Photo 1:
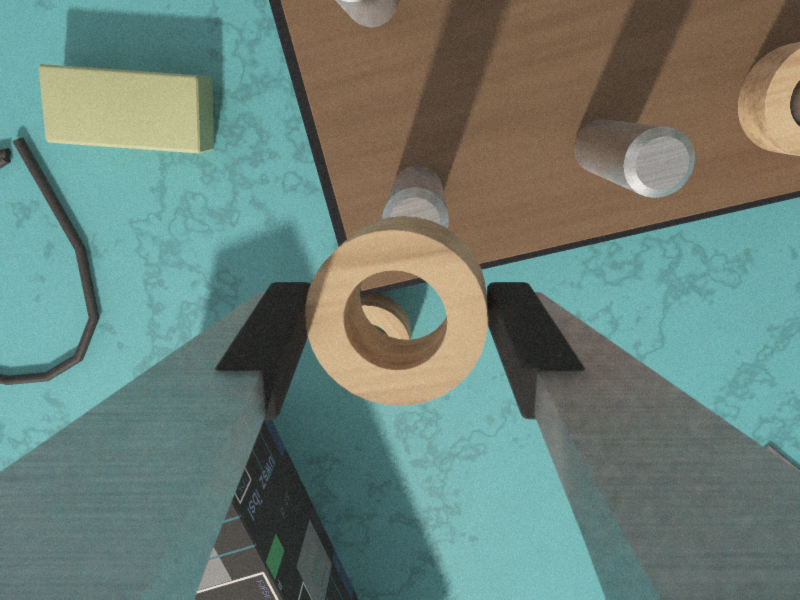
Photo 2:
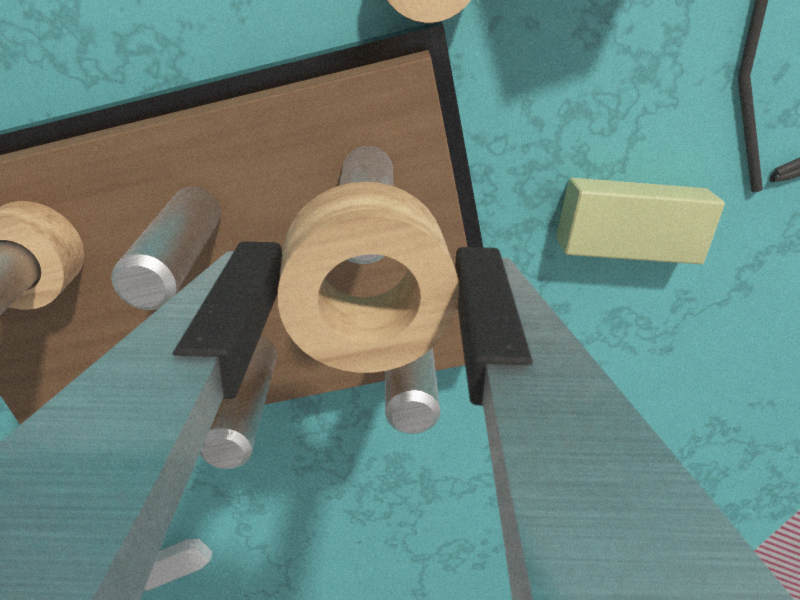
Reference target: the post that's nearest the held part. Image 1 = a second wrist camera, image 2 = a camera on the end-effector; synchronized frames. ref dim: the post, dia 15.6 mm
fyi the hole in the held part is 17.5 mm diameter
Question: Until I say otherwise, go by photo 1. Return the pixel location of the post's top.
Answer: (415, 222)
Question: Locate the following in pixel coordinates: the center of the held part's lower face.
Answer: (405, 296)
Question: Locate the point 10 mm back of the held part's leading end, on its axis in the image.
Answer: (398, 311)
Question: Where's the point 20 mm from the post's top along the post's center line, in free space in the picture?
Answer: (413, 241)
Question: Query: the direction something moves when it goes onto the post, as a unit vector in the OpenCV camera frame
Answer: [0.04, -0.30, 0.95]
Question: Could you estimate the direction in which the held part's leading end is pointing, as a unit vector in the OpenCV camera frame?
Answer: [0.12, -0.27, 0.95]
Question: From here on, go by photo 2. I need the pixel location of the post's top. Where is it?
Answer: (362, 238)
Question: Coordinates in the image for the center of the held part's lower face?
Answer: (364, 258)
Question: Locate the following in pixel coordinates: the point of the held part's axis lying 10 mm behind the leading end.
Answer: (367, 283)
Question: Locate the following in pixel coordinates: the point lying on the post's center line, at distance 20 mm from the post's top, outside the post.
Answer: (359, 276)
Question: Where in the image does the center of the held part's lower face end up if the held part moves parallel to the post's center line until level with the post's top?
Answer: (368, 203)
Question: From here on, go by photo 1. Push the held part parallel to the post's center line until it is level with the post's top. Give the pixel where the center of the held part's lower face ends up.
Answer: (408, 259)
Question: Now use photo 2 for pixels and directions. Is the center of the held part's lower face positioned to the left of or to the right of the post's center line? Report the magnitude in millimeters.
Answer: 0.7 mm right
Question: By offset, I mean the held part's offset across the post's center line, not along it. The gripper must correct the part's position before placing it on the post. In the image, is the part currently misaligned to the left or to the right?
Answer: To the right
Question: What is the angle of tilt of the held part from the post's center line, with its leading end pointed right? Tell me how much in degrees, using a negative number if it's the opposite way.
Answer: -4.8
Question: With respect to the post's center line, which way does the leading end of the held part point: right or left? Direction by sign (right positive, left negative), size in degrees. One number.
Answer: -4.8
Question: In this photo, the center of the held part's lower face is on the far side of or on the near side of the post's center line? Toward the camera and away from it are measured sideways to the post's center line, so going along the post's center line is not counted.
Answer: near side
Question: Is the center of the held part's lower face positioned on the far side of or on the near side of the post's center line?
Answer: near side
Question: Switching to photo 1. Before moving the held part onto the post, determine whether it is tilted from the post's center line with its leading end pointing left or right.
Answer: right
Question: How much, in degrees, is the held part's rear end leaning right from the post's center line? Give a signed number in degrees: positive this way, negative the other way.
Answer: -4.6
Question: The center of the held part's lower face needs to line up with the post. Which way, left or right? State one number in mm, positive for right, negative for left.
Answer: 1.4
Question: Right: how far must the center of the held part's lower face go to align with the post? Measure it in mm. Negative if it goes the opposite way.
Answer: 1.4
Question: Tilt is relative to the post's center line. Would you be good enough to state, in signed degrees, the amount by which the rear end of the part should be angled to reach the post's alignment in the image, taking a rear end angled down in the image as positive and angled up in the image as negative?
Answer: +1.7°
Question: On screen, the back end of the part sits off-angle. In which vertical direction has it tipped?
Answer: Up
